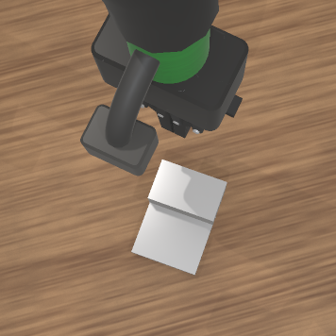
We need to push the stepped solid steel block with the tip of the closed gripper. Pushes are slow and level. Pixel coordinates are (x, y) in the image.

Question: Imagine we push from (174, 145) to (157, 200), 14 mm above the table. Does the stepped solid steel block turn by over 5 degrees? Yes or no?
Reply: Yes
